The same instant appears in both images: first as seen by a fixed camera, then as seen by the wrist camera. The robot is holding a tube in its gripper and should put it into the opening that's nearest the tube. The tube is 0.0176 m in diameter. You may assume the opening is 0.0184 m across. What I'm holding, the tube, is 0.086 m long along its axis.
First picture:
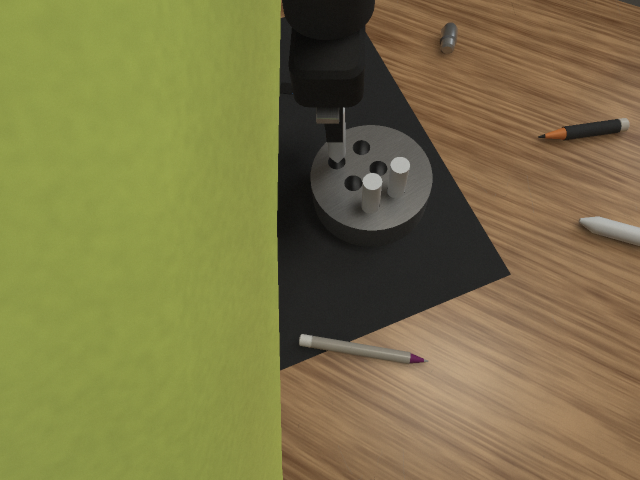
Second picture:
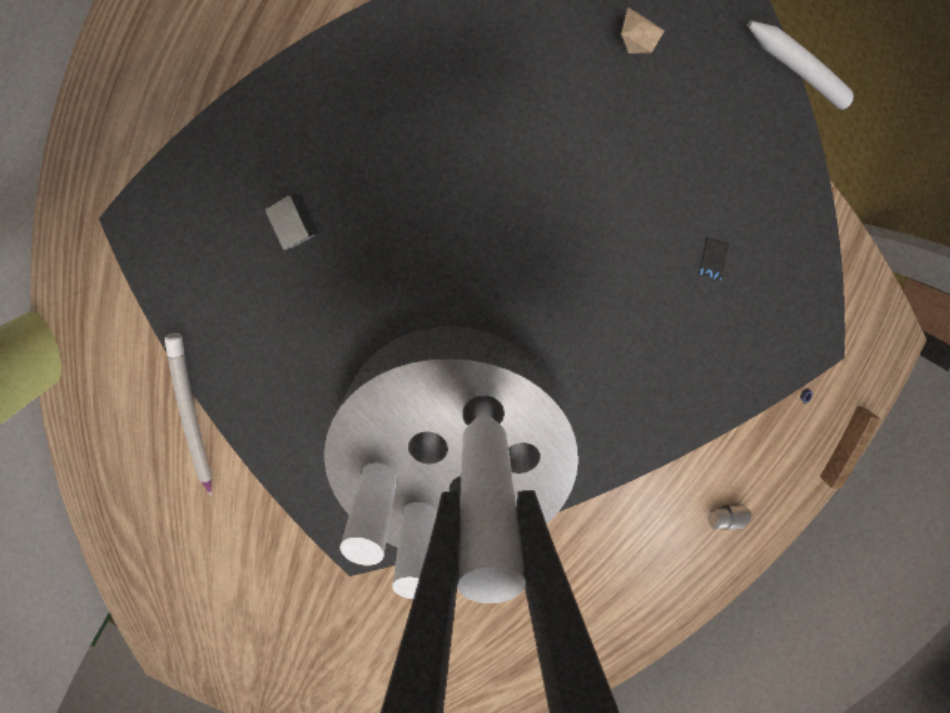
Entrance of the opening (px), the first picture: (336, 161)
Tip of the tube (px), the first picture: (337, 160)
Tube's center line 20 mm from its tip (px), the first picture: (336, 150)
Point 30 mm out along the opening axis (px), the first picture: (335, 145)
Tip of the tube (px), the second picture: (483, 417)
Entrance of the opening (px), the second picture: (483, 414)
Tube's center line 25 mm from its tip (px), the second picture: (485, 451)
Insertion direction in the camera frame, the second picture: [-0.04, -0.39, 0.92]
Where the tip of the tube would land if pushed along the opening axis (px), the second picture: (483, 415)
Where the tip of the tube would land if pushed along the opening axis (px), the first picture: (337, 161)
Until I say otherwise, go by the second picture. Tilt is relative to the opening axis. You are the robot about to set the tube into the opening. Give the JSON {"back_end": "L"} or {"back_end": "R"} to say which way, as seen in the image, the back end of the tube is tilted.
{"back_end": "L"}
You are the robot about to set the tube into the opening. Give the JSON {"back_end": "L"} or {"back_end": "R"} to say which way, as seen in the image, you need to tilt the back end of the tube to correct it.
{"back_end": "R"}
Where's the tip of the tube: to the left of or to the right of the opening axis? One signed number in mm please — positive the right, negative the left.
-0.1
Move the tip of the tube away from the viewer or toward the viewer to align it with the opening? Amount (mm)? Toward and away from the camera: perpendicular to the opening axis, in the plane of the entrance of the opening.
0.8 mm toward
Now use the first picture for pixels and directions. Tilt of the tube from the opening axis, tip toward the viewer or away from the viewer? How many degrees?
1.6 degrees away
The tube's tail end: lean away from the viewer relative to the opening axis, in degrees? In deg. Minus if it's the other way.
-1.6
